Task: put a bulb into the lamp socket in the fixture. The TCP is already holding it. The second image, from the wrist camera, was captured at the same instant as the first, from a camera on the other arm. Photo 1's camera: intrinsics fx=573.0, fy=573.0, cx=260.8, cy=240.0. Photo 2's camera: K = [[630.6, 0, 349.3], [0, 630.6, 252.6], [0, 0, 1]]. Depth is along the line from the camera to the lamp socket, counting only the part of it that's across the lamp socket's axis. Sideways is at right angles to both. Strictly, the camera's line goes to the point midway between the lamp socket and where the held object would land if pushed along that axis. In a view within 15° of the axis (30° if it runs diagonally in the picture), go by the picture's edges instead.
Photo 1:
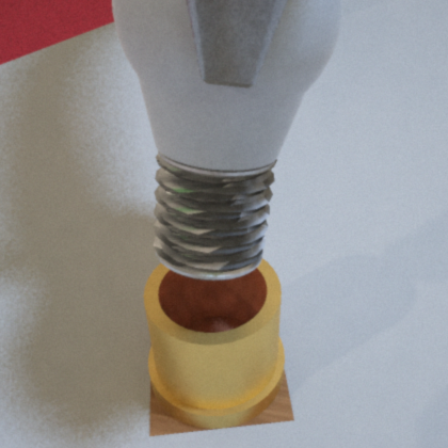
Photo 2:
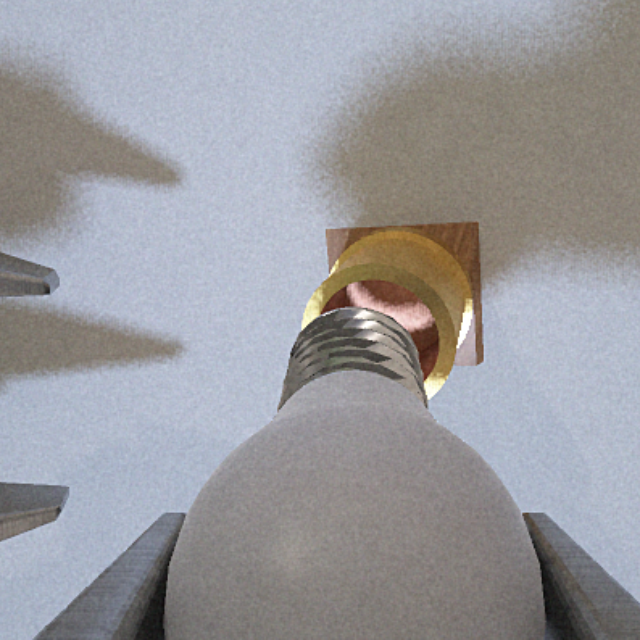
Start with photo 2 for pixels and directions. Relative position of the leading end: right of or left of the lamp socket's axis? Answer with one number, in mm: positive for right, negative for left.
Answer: -2
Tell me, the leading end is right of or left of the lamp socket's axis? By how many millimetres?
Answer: 2 mm left
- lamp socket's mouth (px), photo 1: (212, 290)
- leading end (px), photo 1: (209, 253)
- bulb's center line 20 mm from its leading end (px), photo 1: (215, 173)
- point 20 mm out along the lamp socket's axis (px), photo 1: (209, 230)
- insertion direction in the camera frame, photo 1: [-0.02, 0.74, 0.67]
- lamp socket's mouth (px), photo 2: (376, 340)
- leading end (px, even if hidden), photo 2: (353, 363)
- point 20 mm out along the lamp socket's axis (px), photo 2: (356, 376)
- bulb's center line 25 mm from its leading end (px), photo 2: (353, 440)
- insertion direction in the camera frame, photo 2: [0.23, -0.22, 0.95]
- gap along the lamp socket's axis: 14 mm
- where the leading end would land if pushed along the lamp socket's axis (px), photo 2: (368, 338)
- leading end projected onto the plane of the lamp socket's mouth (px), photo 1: (211, 295)
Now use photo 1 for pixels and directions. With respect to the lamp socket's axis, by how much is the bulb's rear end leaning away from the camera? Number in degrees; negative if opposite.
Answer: 13
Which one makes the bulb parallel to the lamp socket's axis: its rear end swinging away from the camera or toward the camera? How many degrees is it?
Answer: 13 degrees toward
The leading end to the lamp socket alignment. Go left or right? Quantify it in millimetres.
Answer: 0 mm
